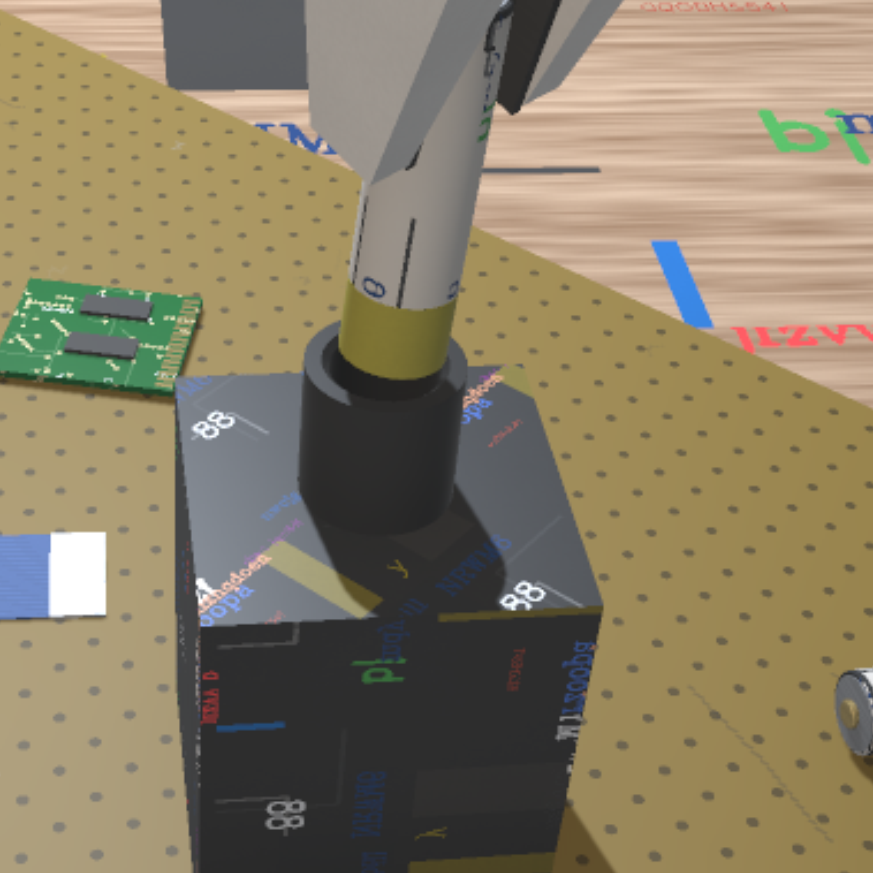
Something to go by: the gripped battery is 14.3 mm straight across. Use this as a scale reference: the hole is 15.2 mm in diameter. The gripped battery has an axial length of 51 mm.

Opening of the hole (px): (385, 361)
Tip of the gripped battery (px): (391, 351)
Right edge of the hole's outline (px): (442, 366)
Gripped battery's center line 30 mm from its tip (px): (427, 144)
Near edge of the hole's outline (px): (382, 396)
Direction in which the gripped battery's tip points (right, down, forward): [-0.12, 0.80, 0.59]
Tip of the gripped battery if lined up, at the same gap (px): (387, 337)
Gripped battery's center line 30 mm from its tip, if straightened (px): (409, 150)
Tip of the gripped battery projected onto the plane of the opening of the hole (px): (389, 375)
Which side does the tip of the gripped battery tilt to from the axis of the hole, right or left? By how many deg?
Left, 4°
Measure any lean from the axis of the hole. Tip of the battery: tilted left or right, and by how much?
Left by 4°
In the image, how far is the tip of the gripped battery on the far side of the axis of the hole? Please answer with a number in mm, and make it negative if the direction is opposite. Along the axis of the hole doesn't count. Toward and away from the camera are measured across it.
-3
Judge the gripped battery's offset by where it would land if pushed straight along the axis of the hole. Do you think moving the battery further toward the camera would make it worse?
Yes
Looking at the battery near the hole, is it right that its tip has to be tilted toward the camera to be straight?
No
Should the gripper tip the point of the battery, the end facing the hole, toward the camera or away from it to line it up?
Away from it
